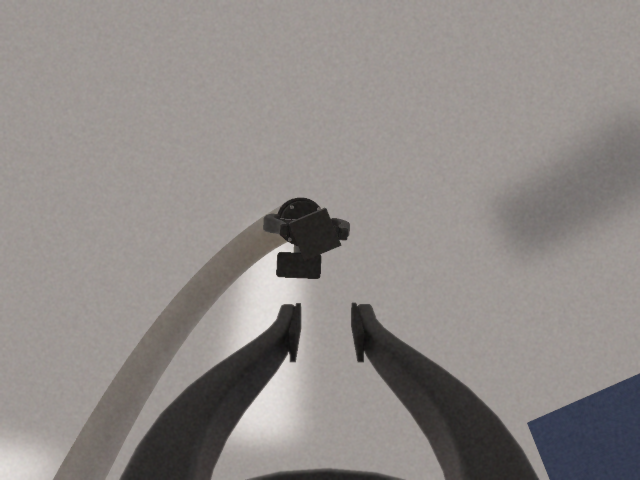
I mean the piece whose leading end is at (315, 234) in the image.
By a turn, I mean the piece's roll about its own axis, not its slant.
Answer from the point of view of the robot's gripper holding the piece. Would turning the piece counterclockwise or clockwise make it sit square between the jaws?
Counterclockwise
